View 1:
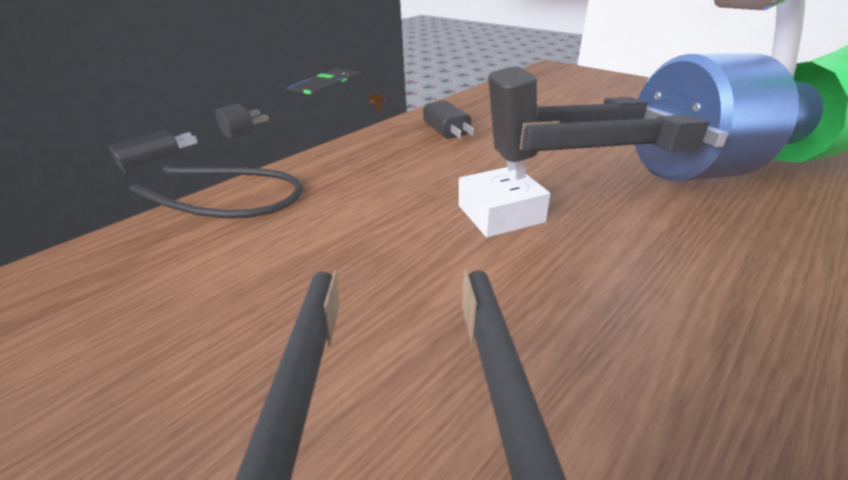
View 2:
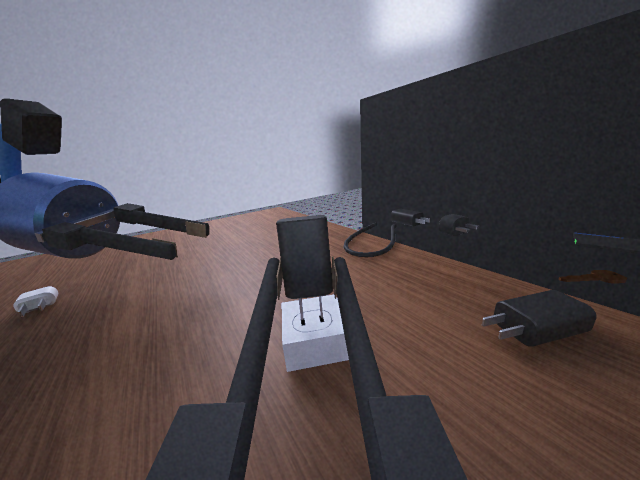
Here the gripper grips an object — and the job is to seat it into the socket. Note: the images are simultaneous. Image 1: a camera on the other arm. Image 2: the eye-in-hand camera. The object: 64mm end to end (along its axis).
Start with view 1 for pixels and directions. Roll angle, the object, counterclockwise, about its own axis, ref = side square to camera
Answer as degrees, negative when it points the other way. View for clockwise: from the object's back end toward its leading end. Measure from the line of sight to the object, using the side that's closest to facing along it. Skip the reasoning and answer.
23

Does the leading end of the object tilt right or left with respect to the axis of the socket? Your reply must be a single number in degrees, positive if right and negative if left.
8

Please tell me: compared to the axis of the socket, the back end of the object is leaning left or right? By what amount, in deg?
Left, 8°

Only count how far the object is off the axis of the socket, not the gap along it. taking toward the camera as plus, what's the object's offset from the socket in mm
-2.3 mm

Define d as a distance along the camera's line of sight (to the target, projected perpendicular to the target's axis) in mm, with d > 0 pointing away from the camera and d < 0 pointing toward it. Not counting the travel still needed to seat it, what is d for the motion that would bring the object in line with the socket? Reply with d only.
-2.3

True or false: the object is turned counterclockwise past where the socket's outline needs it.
False

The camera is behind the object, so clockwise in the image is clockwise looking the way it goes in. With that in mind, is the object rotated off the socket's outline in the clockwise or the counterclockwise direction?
It's rotated off in the clockwise direction.

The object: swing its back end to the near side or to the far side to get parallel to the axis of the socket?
Far side

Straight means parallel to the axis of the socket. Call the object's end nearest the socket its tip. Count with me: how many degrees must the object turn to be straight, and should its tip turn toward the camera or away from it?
4 degrees, toward the camera.

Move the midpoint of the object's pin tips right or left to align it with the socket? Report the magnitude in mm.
Left, 3.7 mm

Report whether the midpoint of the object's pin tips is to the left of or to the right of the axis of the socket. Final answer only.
Right

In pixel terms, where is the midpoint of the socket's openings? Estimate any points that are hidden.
[509, 184]

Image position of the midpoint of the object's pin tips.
[516, 174]

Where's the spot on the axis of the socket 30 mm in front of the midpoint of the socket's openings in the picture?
[514, 141]

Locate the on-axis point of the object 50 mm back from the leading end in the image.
[512, 100]

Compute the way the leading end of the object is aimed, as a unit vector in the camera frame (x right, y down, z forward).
[0.18, 0.76, 0.62]

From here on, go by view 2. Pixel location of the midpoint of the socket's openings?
[312, 320]

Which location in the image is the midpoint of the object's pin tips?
[312, 316]

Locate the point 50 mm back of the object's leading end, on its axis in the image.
[304, 241]

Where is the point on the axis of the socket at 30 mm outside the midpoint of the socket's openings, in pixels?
[308, 281]

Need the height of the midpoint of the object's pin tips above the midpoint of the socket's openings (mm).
6.4 mm

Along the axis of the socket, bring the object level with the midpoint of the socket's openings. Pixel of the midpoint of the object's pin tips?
[312, 324]

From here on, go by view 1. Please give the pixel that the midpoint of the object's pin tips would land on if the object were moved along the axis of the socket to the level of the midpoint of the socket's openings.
[515, 183]

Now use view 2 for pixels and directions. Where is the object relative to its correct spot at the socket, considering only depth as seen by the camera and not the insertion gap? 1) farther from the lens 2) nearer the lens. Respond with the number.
2

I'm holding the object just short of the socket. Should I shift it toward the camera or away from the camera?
I should shift it away from the camera.
